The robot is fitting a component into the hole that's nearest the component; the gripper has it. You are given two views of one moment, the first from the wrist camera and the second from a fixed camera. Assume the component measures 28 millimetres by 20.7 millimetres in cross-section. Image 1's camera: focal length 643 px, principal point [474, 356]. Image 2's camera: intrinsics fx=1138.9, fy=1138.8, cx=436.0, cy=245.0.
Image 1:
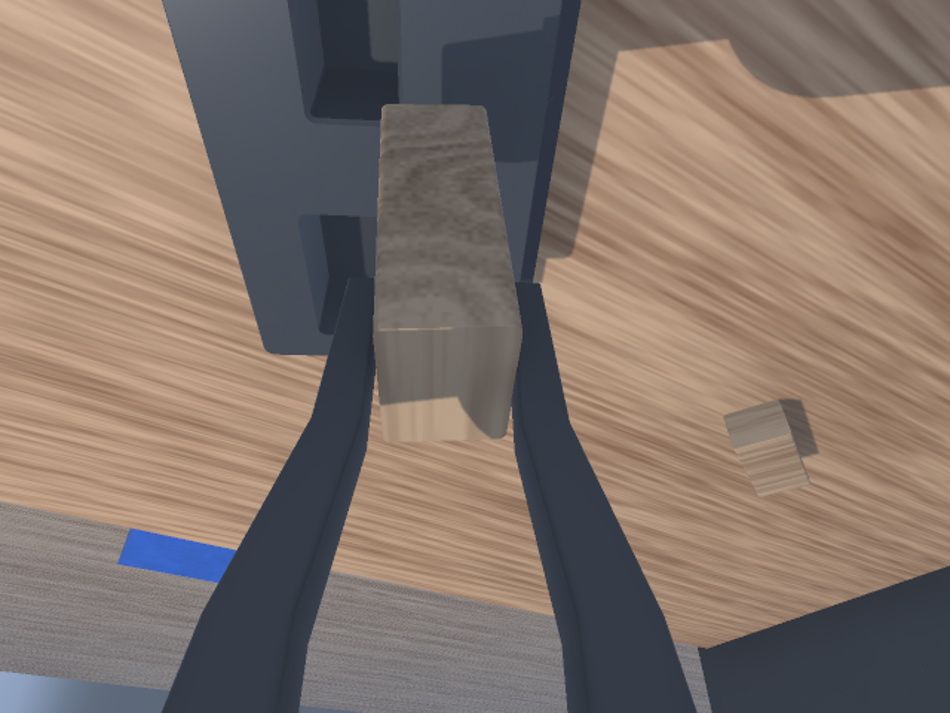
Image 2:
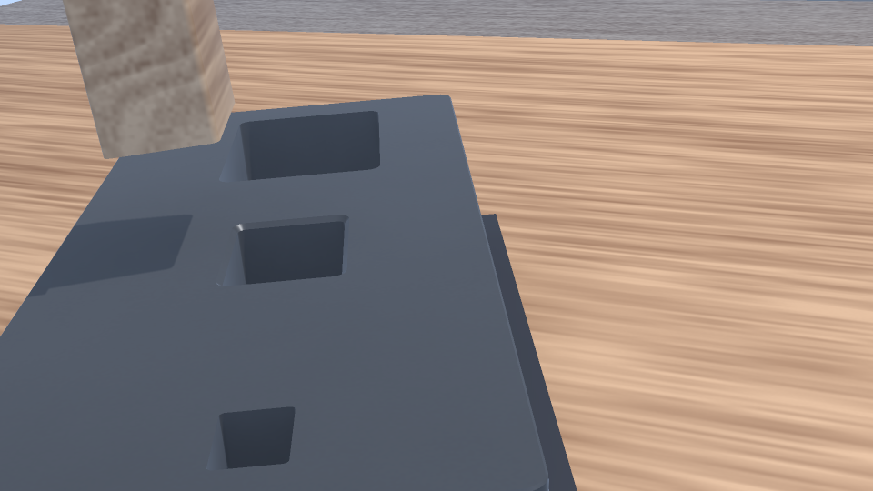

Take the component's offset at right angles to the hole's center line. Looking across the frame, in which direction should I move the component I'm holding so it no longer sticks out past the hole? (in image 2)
To the right.
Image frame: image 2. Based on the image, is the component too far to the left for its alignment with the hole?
Yes
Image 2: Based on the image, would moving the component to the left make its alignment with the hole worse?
Yes
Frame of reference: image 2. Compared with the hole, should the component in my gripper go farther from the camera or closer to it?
It should go closer to the camera.
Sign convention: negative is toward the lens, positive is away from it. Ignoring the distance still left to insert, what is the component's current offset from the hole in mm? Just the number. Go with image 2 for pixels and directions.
14
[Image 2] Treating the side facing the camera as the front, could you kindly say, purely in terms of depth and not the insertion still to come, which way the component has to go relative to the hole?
Toward the front
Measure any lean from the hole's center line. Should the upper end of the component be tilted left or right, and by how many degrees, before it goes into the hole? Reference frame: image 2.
Right, 4 degrees
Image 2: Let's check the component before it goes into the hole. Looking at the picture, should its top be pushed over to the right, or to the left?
Right
